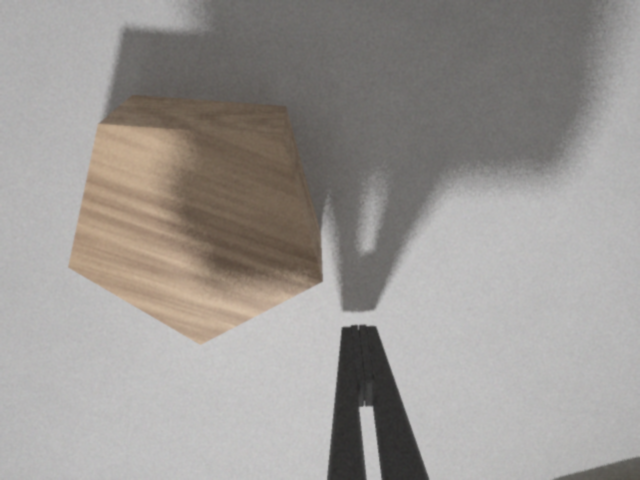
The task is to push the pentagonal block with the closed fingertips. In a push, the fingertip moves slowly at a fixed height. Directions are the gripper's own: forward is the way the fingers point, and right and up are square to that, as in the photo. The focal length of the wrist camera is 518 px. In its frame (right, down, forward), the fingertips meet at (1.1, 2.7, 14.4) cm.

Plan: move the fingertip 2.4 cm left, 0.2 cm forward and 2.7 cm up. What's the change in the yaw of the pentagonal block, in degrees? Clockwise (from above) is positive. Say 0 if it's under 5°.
0

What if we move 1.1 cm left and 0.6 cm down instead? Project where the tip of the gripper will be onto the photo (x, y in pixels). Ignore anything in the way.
(317, 351)

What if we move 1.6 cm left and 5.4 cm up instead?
(288, 161)
